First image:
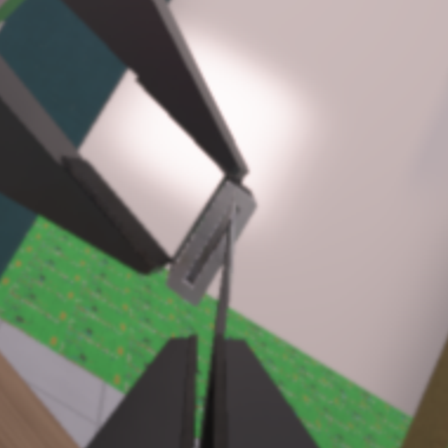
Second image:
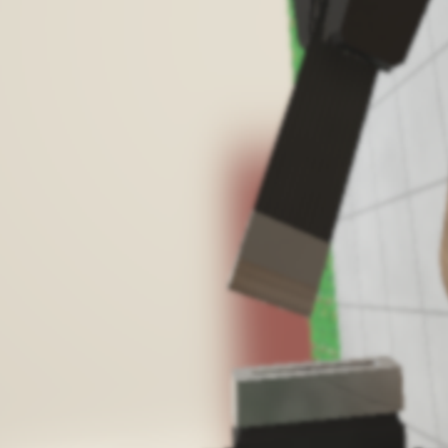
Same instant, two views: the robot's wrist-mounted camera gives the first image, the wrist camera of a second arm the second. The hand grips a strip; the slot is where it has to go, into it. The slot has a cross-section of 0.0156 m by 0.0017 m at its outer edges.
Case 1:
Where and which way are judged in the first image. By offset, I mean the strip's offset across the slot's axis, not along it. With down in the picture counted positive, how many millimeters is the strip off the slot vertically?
-4 mm

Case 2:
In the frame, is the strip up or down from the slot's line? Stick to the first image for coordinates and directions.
It's up from the line in the frame.

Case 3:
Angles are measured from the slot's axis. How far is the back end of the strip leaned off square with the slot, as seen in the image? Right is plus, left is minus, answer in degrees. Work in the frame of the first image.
-5°

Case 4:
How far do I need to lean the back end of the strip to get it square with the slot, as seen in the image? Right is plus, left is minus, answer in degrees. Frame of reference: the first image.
5°

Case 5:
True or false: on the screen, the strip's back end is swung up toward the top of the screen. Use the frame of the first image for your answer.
False

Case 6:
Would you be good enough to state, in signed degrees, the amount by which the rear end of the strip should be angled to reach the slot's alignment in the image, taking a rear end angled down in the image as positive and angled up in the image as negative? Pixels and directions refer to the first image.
-21°

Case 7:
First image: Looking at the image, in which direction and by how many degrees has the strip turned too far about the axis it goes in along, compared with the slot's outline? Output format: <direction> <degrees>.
counterclockwise 31

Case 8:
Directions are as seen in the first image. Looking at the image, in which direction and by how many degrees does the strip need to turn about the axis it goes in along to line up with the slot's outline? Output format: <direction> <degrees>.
clockwise 31

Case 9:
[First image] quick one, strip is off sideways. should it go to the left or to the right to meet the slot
to the left

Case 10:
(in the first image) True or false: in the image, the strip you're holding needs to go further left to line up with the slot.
True

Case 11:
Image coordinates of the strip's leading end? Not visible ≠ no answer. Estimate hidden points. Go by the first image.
(233, 227)

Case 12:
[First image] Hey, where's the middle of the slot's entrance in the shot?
(212, 244)

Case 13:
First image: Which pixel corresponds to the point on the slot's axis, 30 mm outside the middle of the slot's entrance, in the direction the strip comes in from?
(211, 286)

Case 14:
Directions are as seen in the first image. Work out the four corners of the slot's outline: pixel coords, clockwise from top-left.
(231, 203), (239, 209), (192, 285), (184, 280)

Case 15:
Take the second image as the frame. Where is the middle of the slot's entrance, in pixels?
(315, 367)

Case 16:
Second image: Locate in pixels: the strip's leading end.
(269, 304)

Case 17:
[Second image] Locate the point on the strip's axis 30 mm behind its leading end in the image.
(333, 93)

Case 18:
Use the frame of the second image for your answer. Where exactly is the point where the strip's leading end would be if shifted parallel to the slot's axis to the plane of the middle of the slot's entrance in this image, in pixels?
(271, 370)

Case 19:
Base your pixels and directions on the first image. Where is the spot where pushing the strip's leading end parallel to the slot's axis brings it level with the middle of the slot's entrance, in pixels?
(232, 220)
